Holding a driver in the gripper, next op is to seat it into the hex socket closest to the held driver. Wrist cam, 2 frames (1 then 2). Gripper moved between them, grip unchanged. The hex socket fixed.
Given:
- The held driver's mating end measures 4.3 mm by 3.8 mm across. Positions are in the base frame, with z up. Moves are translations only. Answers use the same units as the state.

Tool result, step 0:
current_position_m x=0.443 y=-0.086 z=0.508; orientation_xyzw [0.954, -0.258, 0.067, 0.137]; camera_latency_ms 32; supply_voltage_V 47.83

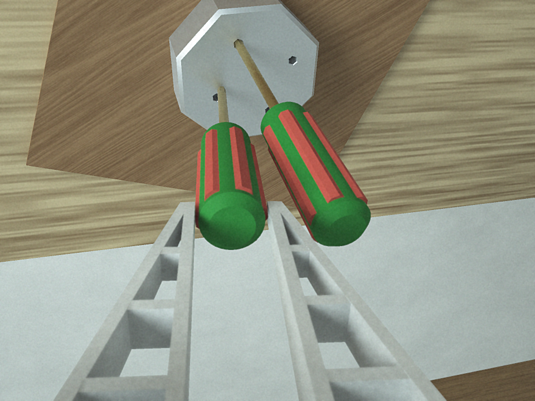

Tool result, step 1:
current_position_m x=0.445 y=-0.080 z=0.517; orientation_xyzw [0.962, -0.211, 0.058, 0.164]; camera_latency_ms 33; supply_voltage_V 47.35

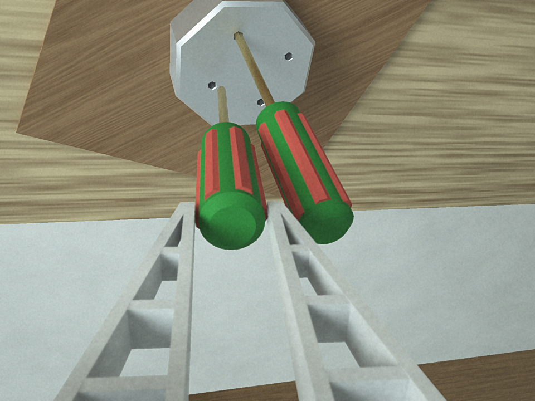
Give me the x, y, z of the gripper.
x=0.445 y=-0.080 z=0.517
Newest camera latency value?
33 ms
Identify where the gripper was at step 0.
x=0.443 y=-0.086 z=0.508
